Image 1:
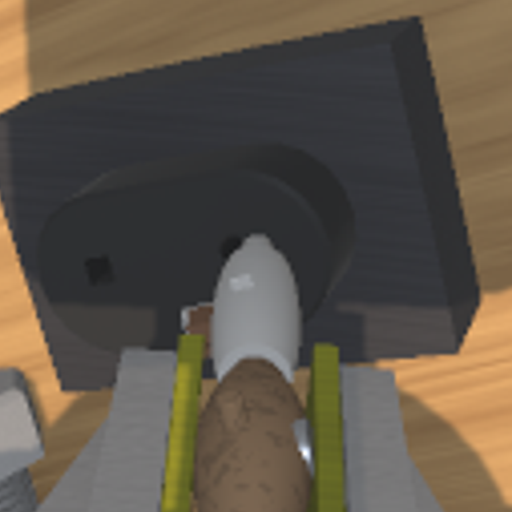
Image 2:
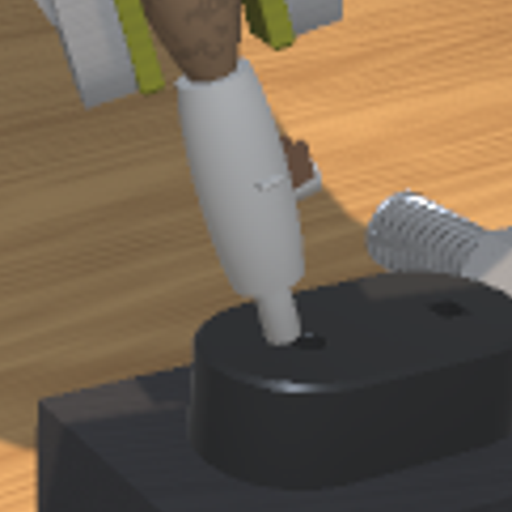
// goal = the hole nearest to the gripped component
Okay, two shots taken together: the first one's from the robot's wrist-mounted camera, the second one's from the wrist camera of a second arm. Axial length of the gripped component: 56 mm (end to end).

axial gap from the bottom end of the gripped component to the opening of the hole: 1.6 mm
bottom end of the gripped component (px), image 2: [284, 336]
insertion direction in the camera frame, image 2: [-0.02, 0.87, 0.49]
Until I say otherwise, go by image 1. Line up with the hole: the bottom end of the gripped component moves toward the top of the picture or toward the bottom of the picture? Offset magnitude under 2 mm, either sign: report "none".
none
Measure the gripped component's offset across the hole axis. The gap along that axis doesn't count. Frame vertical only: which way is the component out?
Toward the top
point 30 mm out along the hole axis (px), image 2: [337, 49]
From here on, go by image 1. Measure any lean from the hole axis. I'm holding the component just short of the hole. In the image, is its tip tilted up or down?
Up
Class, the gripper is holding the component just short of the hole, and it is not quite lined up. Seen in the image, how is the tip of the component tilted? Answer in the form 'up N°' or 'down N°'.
up 4°
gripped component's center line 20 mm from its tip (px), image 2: [234, 152]
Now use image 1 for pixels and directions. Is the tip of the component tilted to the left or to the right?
The tip is tilted to the left.
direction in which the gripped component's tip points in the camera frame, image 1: [0.03, -0.53, 0.85]
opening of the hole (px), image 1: [235, 251]
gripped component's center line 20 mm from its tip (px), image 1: [255, 335]
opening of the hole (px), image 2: [308, 341]
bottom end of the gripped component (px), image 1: [257, 248]
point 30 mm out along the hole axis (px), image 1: [132, 359]
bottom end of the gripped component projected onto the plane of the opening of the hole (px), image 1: [261, 243]
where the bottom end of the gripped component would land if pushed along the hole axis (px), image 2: [282, 350]
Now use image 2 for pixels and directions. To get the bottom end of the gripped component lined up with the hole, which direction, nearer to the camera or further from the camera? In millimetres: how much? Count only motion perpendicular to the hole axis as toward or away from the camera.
2.4 mm further
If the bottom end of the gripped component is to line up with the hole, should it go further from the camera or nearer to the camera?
further
